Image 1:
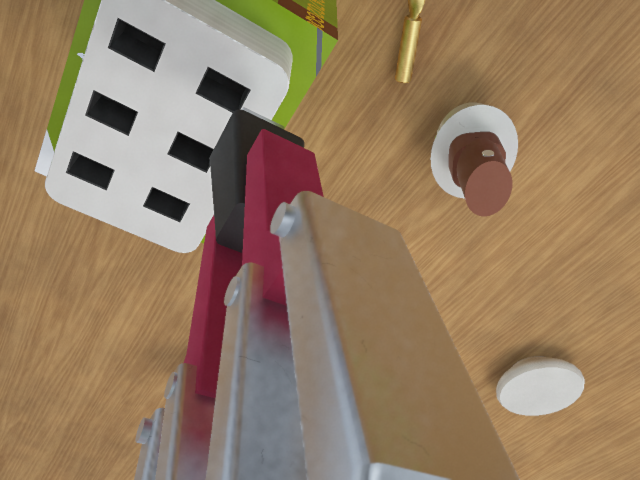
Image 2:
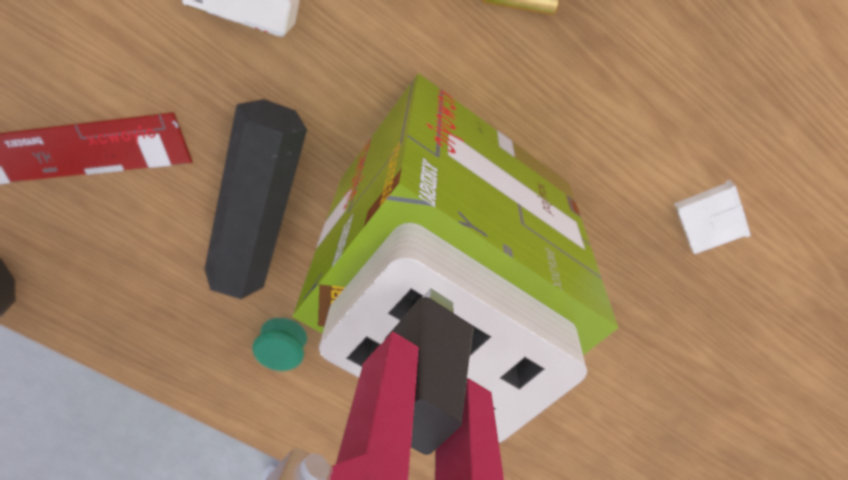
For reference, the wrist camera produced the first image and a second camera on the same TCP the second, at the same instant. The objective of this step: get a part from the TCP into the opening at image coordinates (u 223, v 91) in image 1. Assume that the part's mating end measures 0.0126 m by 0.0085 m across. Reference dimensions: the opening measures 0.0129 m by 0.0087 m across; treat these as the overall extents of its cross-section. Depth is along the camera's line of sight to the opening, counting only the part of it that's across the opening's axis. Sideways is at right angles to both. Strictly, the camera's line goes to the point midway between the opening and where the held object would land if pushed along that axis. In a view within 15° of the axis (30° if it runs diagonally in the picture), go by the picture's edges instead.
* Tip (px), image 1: (257, 128)
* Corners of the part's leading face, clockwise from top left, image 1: (244, 107), (282, 125), (269, 147), (231, 130)
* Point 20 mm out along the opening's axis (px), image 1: (211, 122)
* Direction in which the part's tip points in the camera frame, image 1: [-0.08, -0.63, 0.77]
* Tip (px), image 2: (429, 307)
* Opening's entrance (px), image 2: (410, 307)
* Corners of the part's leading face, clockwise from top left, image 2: (430, 287), (452, 301), (428, 327), (406, 314)
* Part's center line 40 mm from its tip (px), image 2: (425, 402)
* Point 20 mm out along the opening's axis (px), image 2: (406, 350)
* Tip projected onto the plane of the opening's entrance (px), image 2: (430, 283)
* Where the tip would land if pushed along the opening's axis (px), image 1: (261, 109)

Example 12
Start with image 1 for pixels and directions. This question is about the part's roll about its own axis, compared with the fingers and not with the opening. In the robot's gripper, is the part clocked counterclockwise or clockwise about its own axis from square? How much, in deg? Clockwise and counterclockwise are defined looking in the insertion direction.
0°

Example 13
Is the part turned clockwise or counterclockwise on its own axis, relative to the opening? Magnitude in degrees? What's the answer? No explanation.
0°

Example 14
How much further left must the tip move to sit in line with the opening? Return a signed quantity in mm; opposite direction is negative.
12.2

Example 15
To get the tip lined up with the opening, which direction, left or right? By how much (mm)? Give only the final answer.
Left, 12.2 mm

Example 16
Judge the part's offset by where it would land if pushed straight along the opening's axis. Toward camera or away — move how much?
1.4 mm toward the camera.

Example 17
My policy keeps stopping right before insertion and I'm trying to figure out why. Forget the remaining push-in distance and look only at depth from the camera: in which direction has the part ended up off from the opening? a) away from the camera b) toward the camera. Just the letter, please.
a

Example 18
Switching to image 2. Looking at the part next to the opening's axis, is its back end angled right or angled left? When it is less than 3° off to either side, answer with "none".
none

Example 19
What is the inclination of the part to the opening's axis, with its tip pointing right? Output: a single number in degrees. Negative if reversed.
0
